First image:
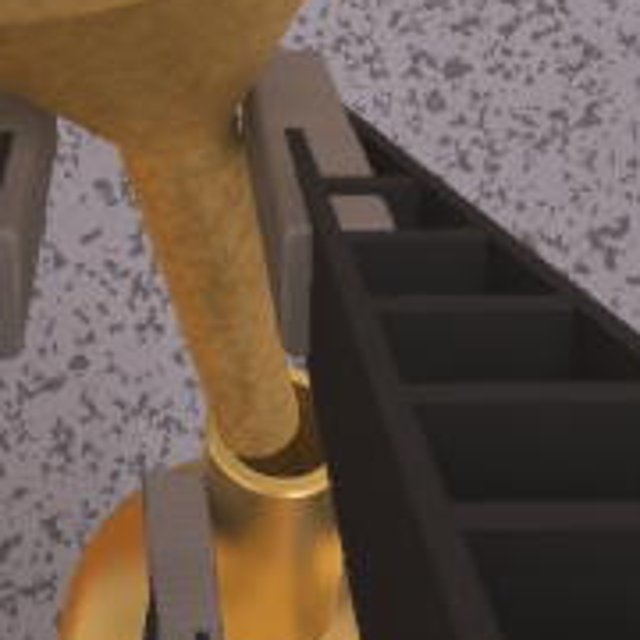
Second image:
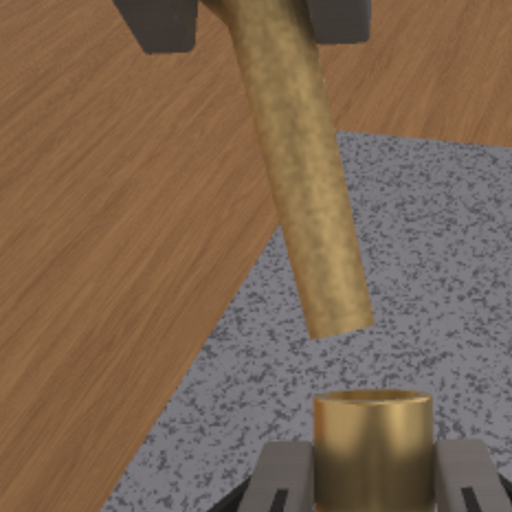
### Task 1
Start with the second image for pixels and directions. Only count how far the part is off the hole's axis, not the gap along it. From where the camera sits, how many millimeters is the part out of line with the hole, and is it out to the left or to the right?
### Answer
4.5 mm, to the left

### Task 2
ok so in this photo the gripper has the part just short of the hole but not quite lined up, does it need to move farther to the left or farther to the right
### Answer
farther to the right

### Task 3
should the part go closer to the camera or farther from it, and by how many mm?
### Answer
farther from the camera, 6.2 mm

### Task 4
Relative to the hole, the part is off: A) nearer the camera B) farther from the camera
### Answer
A

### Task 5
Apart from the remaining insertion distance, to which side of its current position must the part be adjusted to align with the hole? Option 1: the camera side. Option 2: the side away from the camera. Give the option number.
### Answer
2

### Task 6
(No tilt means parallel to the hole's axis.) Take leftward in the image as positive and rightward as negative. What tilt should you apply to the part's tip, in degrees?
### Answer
12°

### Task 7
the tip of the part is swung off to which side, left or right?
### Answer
right
